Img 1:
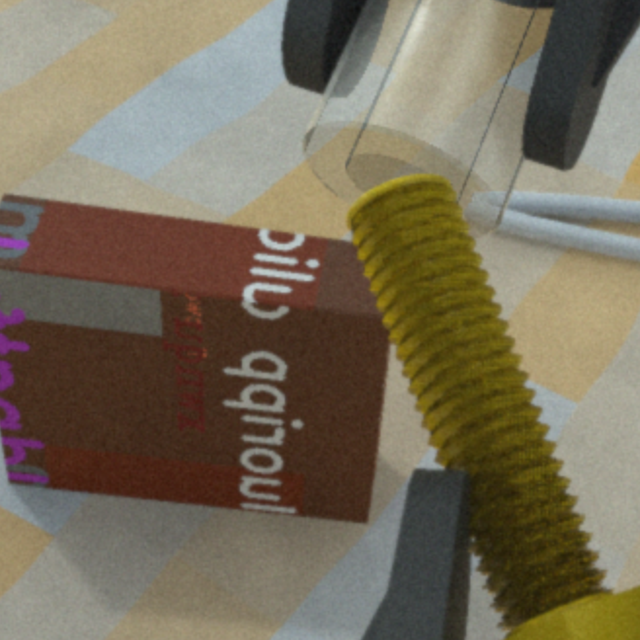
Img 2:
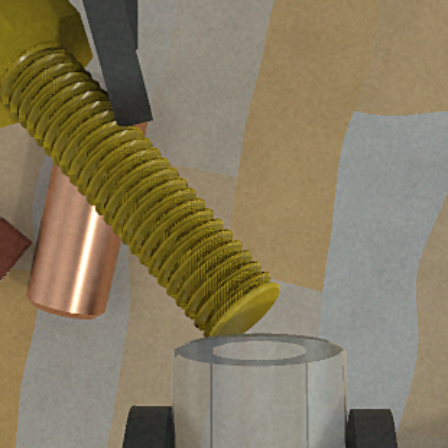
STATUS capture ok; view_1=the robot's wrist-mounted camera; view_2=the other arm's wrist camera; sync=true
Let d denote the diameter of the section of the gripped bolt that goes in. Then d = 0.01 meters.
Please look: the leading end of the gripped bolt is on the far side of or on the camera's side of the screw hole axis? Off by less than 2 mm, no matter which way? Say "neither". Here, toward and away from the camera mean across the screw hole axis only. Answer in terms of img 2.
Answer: camera's side

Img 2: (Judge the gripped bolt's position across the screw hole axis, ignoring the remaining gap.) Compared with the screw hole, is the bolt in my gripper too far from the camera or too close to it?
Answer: It's too close to the camera.

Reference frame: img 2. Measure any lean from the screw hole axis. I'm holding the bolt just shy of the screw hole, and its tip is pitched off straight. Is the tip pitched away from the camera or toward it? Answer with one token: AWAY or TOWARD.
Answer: TOWARD

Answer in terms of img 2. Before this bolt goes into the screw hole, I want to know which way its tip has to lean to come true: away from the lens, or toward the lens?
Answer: Away from the lens
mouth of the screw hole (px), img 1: (400, 187)
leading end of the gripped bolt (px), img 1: (398, 200)
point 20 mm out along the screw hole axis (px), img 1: (317, 385)
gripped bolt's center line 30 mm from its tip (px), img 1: (522, 520)
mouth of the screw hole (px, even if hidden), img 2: (258, 351)
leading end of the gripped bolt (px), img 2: (247, 317)
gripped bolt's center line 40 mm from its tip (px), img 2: (27, 67)
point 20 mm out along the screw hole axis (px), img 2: (257, 178)
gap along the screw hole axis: 3.0 mm
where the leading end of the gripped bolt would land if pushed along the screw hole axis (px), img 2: (247, 344)
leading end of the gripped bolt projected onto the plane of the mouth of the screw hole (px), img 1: (410, 171)

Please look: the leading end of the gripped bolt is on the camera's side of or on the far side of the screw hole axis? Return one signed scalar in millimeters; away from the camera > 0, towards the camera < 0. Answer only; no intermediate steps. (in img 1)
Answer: -3.7

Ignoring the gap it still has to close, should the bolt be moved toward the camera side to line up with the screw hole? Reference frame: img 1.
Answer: No
